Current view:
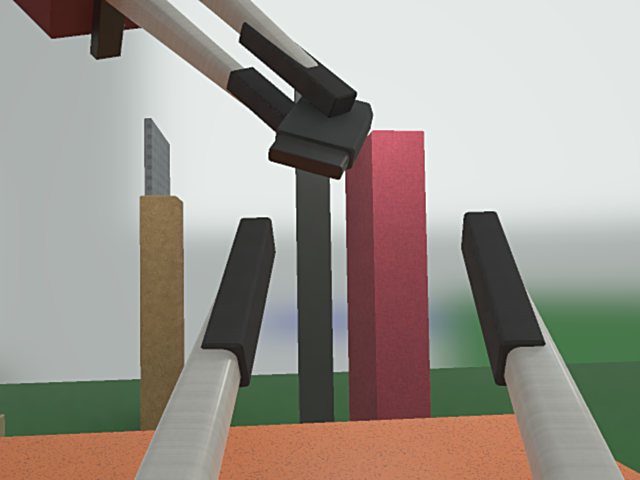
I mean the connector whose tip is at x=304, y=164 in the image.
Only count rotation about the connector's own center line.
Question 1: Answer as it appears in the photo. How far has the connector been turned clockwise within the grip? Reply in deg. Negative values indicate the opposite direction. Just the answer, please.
-12.0
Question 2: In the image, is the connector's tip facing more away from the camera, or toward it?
toward
